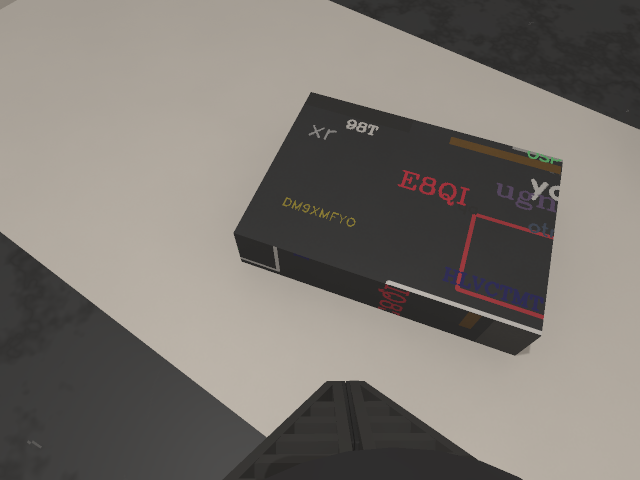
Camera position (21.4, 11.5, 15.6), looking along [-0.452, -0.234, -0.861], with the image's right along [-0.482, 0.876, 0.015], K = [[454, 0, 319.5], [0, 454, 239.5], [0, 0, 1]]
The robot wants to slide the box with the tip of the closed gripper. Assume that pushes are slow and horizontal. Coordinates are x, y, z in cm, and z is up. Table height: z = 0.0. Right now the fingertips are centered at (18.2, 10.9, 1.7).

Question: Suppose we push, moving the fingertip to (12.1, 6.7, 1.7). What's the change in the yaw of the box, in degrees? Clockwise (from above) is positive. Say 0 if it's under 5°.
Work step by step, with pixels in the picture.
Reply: The push goes from (345, 388) to (321, 190).
In the picture, it goes mostly up.
The center of mass is at (402, 210). Projected to the push's height, it's at (405, 201).
The push's line passes left of the center of mass.
Pushing up, left of the center of mass, turns it clockwise.
Answer: 29
